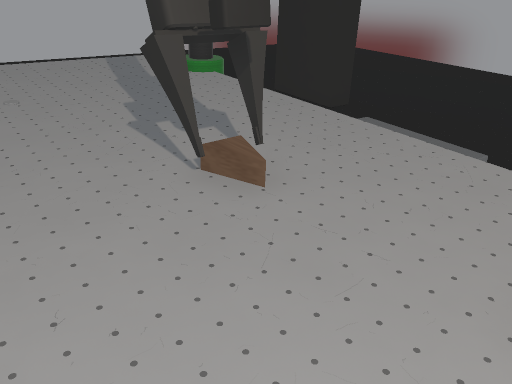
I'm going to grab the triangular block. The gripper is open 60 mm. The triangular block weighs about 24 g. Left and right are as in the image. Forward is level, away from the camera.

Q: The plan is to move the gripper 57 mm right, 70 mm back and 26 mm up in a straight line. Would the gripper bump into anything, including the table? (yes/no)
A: no
